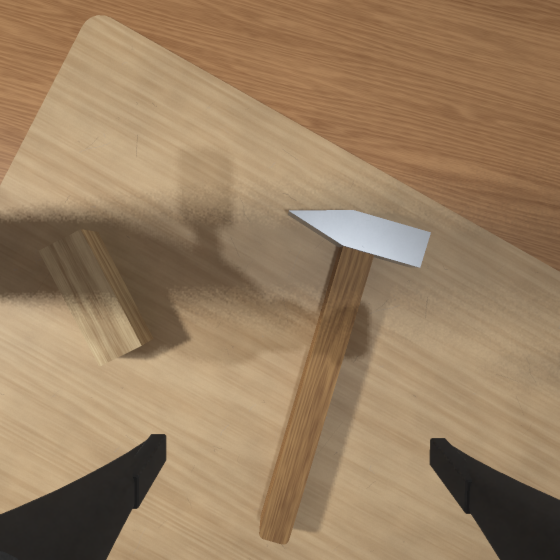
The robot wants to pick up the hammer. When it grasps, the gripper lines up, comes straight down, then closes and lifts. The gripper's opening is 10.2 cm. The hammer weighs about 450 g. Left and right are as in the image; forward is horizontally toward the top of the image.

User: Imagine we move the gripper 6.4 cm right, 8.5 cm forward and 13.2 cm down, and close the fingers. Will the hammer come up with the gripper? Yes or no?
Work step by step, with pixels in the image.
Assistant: Open fingertips: (308, 244) and (450, 246)
Their height above the table: 1.4 cm
Way in: clear.
The fingers overlap it by 1.1 cm from their tips.
Width at the pads: 6.5 cm
Once gripped, the pads press on it about 20° from head-on.
Weight: about 450 g
Center of mass: (359, 256), 1.1 cm horizontally from the middle of where it's gripped
The pads can hold that.
Answer: Yes

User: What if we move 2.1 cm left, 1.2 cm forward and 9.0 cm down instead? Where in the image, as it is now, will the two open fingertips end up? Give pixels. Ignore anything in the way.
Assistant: (176, 358) and (340, 361)

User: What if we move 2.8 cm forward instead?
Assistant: (165, 375) and (430, 379)
